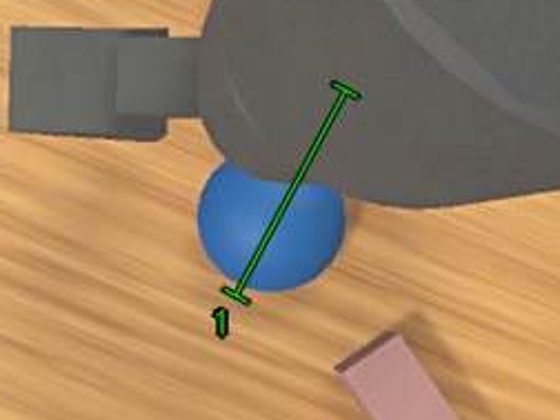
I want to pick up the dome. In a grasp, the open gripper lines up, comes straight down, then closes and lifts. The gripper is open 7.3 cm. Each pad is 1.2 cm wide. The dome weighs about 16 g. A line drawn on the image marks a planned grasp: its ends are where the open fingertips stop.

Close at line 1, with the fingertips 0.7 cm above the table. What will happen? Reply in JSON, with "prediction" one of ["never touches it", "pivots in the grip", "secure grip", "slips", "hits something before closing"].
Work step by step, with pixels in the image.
Open fingertips: (235, 295) and (345, 90)
Way in: clear.
The fingers overlap it by 1.6 cm from their tips.
Width at the pads: 4.3 cm
Once gripped, the pads press on it about 20° from head-on.
Weight: about 16 g
Center of mass: (275, 216), 0.1 cm horizontally from the middle of where it's gripped
The pads can hold that.
Answer: {"prediction": "secure grip"}
